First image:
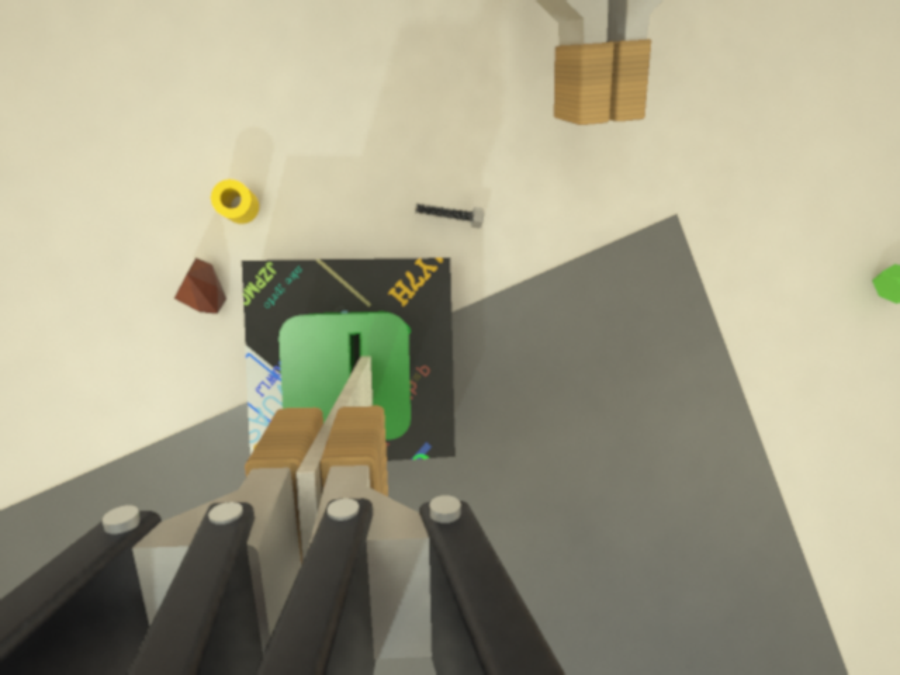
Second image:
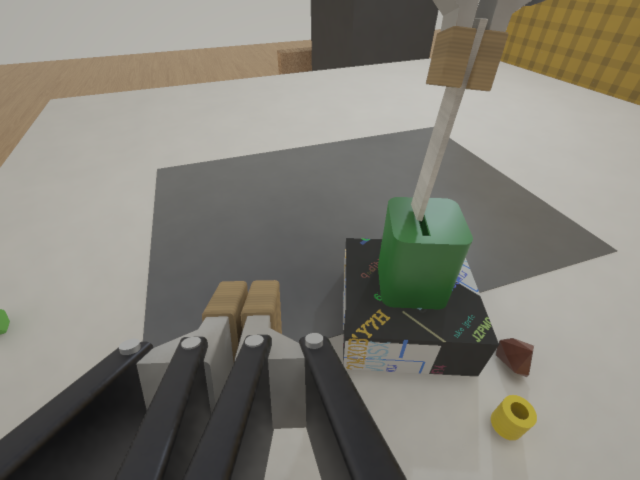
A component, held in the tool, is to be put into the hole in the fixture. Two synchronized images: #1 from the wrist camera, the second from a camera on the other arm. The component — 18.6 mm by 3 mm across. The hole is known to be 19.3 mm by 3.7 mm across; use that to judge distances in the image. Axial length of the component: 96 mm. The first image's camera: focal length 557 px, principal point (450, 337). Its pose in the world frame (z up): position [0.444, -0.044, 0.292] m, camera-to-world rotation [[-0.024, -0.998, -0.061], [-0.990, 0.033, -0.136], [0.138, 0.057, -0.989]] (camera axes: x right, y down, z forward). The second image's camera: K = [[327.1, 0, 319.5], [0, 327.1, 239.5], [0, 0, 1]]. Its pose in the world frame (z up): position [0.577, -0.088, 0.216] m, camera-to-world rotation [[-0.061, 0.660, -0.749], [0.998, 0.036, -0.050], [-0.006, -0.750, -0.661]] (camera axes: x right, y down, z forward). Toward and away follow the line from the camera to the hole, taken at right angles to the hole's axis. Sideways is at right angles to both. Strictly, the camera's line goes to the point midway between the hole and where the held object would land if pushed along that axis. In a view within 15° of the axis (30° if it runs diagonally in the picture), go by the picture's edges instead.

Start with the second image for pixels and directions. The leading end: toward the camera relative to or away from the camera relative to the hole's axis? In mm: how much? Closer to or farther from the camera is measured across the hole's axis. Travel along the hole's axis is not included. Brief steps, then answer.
Leading end at (416, 212), hole at (423, 224)
Gap along the axis ≈ 3.2 mm
Pushed straight in, it lands at (415, 216)
Its miss has a component of 5.9 px away from the camera
Scale that way ≈ 1.01 px/mm
Offset = 5.9 / 1.01 = 5.8 mm
=> Away, 5.8 mm

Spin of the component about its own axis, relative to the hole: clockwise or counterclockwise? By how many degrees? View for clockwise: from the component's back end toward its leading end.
0°

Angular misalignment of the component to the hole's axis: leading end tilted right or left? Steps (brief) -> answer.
Leading end at (416, 212)
50 mm back along its center line: (442, 126)
If it were straight, that would be at (435, 130)
The difference has a component of 6.4 px right
At about 2.1 px/mm, that's 6.4 / 2.1 = 3.0 mm
Its back end leans asin(3.0 / 50) = 3° that way, so its leading end points left
=> Left

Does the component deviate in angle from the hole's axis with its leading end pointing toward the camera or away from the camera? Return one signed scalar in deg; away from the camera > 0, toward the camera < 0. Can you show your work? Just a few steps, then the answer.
If it were straight, the component would be seen about 55° from end-on
It's seen about 63° from end-on
Its back end leans 63 - 55 = 8° away from the camera, so its leading end points toward the camera
=> -8

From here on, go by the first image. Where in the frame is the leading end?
(366, 383)

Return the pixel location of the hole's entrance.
(355, 361)

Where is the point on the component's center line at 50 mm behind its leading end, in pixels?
(346, 433)

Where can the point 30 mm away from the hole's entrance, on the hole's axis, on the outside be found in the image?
(352, 371)

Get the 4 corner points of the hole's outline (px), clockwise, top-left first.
(349, 333), (360, 333), (362, 388), (351, 389)

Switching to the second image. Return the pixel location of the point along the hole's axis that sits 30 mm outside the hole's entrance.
(435, 179)

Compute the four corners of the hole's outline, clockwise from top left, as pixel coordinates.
(417, 214), (423, 214), (429, 235), (423, 235)

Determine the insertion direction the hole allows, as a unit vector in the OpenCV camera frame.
[0.01, 0.75, 0.66]

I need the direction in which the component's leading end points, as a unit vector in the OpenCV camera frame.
[-0.10, 0.81, 0.57]

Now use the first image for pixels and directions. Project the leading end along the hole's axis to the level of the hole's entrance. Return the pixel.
(367, 381)

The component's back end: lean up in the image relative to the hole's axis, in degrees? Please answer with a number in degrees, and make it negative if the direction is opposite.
-7

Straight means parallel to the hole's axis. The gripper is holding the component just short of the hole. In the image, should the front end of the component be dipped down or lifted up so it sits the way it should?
down
